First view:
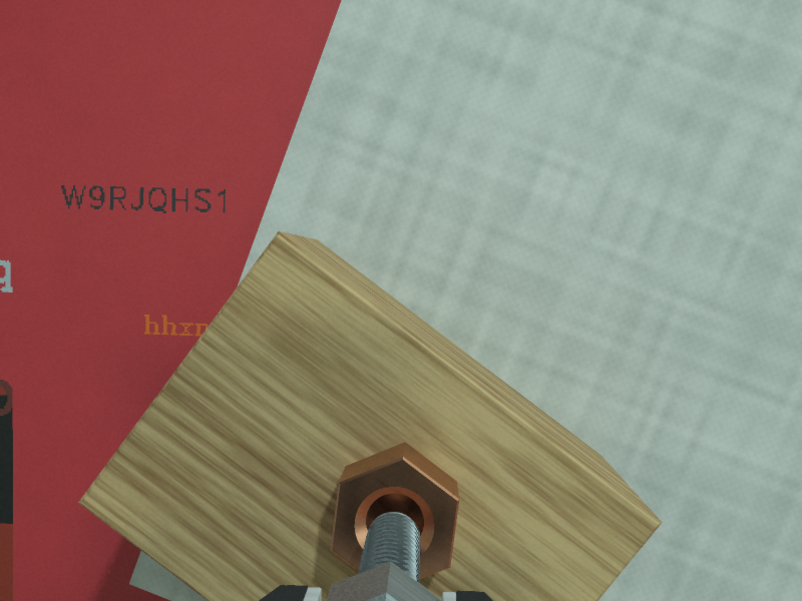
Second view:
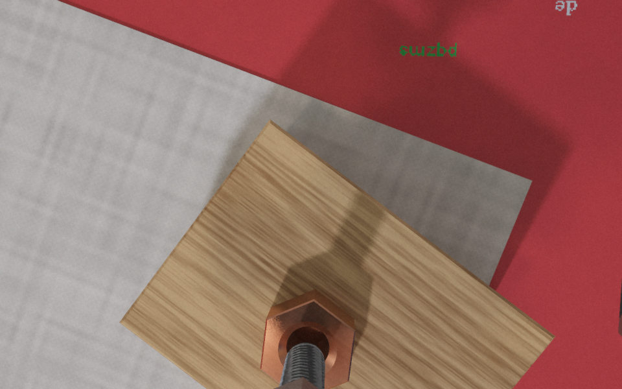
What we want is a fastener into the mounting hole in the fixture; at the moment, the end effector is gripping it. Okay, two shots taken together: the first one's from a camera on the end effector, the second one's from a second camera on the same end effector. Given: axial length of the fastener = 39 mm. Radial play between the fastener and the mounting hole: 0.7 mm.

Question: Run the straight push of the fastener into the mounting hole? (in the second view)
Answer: Yes. It's lined up and straight, so guide it straight in.
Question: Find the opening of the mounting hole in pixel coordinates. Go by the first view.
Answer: (394, 525)
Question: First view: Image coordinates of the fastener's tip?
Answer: (393, 536)
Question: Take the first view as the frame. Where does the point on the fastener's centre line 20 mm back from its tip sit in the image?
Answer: (386, 590)
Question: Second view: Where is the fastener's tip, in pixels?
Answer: (305, 361)
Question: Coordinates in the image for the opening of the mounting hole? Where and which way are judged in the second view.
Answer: (307, 350)
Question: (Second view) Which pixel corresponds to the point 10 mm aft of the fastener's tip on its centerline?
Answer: (303, 378)
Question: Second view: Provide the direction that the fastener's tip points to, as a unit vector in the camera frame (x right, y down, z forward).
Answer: [0.04, -0.06, 1.00]
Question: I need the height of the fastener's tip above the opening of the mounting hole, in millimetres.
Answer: 6.1 mm
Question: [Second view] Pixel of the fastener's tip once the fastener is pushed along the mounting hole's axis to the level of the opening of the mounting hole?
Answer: (306, 352)
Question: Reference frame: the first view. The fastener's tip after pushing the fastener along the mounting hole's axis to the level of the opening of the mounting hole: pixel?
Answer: (395, 523)
